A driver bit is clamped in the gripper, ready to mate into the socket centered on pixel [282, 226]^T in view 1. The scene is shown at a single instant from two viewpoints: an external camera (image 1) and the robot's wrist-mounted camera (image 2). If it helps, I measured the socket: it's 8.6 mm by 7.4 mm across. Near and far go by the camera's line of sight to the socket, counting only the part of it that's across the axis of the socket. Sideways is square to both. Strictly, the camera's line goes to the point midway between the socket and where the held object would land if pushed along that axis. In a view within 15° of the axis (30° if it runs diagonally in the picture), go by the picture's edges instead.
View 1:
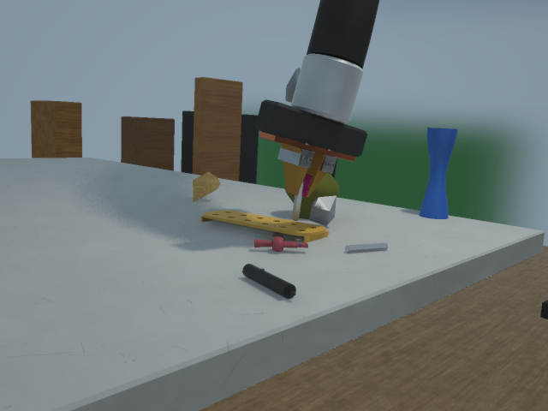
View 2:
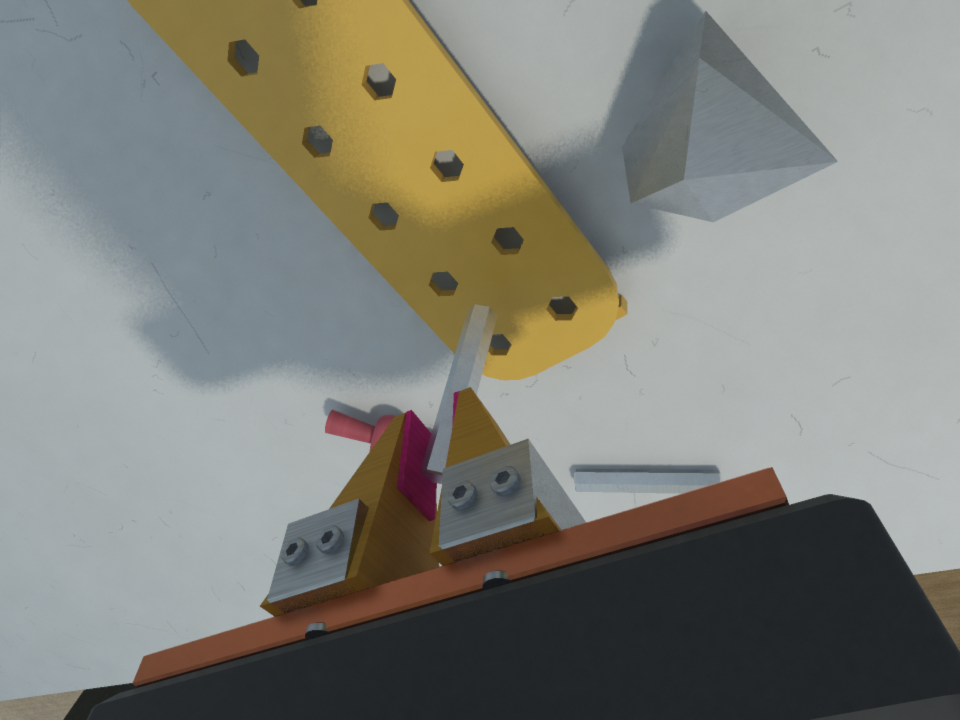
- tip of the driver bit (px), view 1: [295, 219]
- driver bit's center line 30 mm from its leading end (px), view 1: [298, 194]
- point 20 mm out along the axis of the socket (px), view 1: [283, 208]
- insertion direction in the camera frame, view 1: [-0.05, 0.99, 0.15]
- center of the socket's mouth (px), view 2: [443, 284]
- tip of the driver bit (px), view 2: [482, 311]
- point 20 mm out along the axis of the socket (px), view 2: [422, 324]
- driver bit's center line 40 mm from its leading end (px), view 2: [443, 452]
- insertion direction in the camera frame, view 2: [0.21, -0.59, 0.78]
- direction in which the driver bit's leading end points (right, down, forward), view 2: [0.23, -0.83, 0.50]
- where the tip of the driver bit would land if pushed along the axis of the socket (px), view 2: [489, 295]
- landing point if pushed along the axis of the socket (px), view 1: [294, 227]
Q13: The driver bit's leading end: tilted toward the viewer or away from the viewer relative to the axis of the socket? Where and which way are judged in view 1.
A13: away
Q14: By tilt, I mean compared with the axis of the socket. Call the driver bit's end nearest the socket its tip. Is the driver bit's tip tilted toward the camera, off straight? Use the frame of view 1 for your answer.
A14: No.
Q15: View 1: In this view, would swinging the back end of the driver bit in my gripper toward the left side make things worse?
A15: No
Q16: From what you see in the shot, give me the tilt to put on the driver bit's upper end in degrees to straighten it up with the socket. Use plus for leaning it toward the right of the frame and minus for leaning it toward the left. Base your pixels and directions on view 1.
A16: -4°
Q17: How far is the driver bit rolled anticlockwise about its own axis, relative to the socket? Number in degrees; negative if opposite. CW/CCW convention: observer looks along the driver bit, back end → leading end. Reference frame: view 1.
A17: -13
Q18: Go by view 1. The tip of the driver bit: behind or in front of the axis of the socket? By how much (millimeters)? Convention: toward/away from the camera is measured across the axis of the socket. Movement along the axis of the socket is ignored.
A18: behind, 2 mm
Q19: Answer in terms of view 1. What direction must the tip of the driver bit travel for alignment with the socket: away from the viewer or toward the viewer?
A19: toward
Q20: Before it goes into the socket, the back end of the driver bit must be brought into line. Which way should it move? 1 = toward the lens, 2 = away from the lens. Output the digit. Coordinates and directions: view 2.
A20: 1
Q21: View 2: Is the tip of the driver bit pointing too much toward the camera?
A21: Yes
